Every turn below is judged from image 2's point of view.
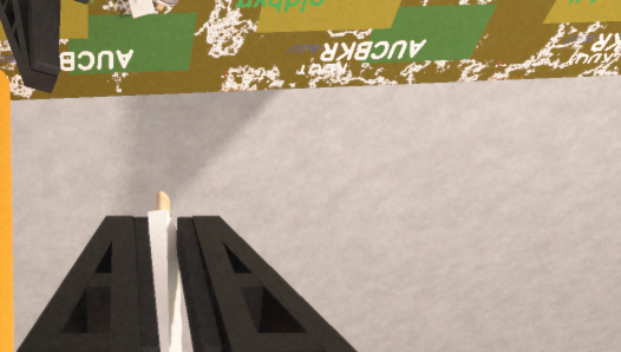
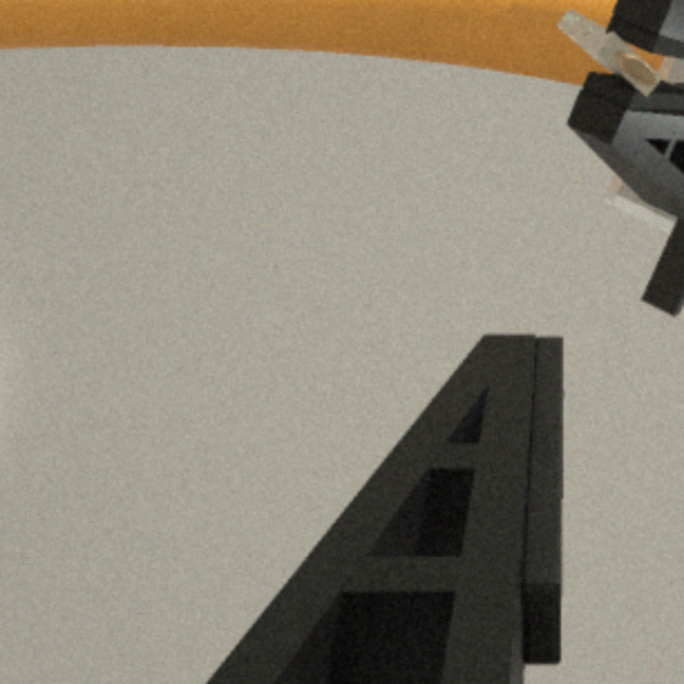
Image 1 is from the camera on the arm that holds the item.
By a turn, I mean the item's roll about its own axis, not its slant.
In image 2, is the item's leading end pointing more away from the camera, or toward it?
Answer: toward

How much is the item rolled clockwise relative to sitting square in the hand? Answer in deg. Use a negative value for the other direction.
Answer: 18

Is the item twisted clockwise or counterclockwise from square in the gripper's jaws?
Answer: clockwise
